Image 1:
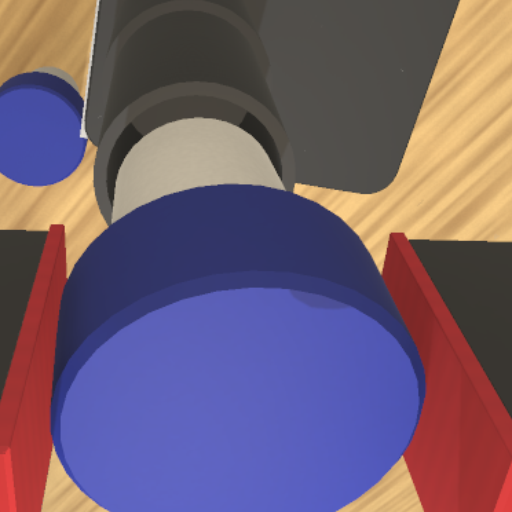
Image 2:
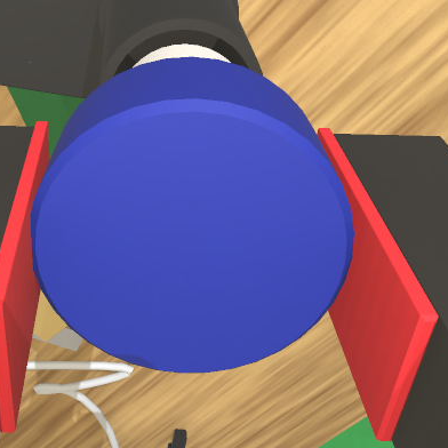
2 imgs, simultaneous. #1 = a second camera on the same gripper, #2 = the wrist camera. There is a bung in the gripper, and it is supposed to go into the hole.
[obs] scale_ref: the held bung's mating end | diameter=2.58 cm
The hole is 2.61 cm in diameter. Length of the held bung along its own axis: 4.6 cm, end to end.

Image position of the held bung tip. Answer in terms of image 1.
(195, 192)

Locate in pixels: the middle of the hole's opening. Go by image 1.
(194, 181)

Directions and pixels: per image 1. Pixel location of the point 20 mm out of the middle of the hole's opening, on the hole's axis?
(199, 245)

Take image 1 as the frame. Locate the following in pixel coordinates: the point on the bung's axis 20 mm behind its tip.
(210, 272)

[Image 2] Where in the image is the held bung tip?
(182, 108)

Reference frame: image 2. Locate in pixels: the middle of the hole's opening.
(181, 99)

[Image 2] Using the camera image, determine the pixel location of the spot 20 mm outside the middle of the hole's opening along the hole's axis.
(190, 154)

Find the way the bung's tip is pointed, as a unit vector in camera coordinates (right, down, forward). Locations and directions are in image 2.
[0.07, -0.44, 0.89]

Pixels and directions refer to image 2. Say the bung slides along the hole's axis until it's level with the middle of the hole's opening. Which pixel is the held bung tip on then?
(181, 99)

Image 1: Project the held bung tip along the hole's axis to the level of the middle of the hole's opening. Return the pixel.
(194, 181)

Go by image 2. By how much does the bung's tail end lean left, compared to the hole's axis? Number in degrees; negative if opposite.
3

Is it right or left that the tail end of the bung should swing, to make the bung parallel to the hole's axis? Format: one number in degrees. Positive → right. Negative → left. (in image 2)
3

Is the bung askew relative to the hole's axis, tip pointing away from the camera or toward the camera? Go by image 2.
away
